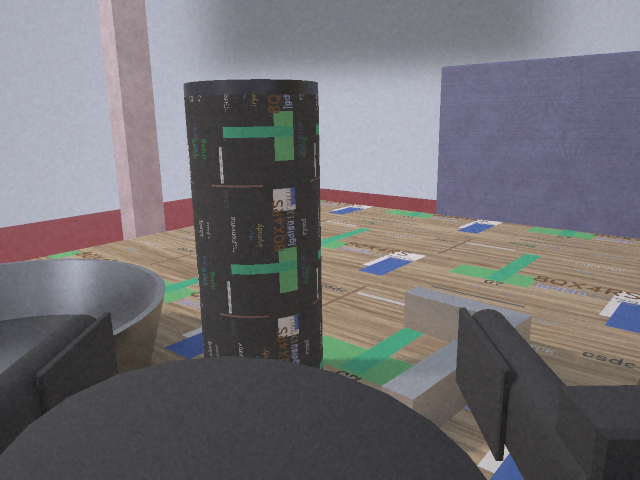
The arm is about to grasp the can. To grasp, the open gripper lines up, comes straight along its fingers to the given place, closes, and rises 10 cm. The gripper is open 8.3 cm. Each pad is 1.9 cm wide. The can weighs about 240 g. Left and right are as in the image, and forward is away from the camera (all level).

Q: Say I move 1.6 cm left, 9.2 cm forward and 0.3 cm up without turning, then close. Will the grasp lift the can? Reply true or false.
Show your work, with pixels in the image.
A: Open fingertips: (162, 245) and (360, 242)
Their height above the table: 7.0 cm
Way in: clear.
The fingers overlap it by 2.1 cm from their tips.
Width at the pads: 5.1 cm
Once gripped, the pads press on it about 15° from head-on.
Weight: about 240 g
Center of mass: (259, 246)
The pads can hold that.
Answer: true
